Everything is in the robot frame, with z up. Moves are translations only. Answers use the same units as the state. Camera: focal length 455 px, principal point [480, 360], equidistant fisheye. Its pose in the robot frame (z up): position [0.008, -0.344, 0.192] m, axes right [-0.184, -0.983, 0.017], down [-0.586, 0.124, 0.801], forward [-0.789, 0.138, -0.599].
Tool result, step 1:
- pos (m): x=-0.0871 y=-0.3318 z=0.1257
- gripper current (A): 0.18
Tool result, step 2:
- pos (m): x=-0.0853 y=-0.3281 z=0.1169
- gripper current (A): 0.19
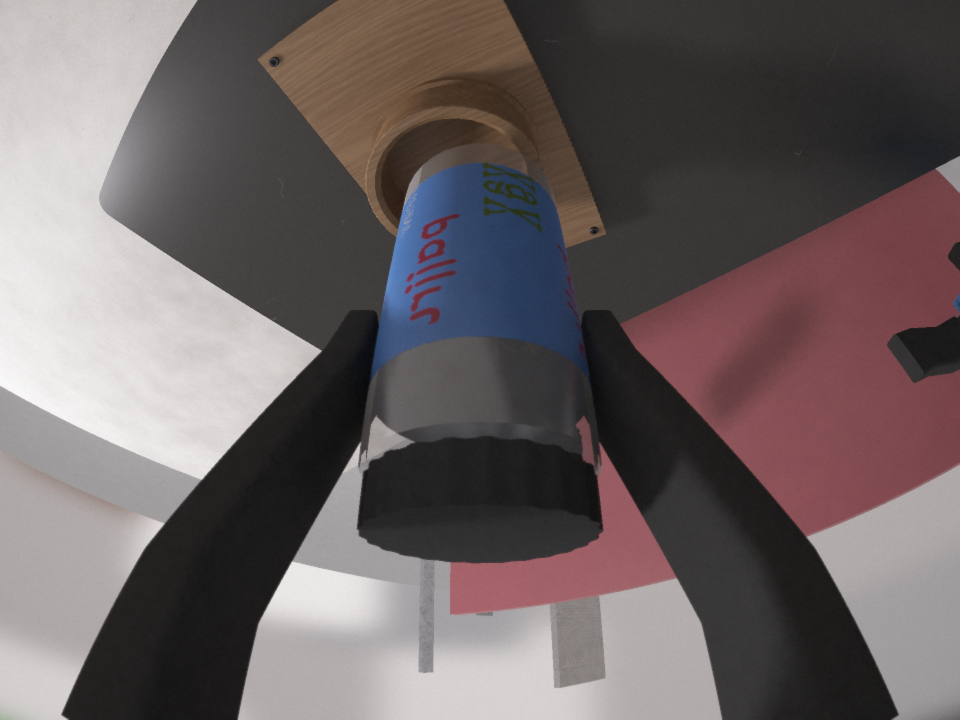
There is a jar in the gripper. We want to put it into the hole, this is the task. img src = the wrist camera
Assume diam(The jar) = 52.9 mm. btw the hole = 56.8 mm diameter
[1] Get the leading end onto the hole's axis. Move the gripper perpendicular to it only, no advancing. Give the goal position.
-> x=-0.0837 y=-0.3188 z=0.1169

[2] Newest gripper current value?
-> 0.19 A
